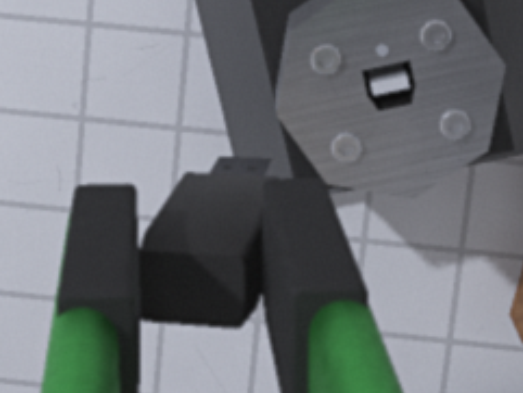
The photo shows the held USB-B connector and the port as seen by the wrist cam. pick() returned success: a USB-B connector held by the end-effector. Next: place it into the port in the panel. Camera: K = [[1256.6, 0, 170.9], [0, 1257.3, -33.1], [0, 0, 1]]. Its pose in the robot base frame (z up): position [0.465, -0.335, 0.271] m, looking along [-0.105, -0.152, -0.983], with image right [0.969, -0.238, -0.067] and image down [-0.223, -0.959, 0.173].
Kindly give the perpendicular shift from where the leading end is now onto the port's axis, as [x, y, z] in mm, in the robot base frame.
[25.4, -1.7, 0.0]
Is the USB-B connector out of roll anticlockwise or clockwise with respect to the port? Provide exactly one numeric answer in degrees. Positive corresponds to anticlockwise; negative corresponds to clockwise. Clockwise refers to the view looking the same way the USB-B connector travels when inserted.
-13
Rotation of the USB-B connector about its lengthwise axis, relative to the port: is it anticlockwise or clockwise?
clockwise
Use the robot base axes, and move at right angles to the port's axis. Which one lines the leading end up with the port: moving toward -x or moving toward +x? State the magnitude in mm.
25.4 mm +x
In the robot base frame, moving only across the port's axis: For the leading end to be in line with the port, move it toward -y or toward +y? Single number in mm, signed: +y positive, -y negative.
-1.7
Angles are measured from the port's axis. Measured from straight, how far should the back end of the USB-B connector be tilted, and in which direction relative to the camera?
3°, away from the camera
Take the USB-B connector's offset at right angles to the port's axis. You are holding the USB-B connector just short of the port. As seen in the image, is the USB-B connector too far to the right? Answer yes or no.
No
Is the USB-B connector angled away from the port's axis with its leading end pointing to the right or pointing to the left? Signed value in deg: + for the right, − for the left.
8
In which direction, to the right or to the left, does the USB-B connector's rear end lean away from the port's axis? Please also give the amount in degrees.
8° left
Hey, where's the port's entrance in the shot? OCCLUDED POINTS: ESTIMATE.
(390, 86)
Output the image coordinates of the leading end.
(246, 180)
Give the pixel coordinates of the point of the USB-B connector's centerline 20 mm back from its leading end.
(222, 226)
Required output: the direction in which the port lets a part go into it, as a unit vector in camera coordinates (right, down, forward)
[0.07, -0.17, 0.98]
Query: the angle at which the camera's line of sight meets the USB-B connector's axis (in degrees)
20
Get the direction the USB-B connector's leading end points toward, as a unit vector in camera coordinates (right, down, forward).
[0.21, -0.14, 0.97]
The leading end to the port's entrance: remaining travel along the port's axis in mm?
38.1 mm
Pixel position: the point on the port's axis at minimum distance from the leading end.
(417, 155)
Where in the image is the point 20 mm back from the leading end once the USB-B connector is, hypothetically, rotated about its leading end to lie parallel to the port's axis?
(244, 231)
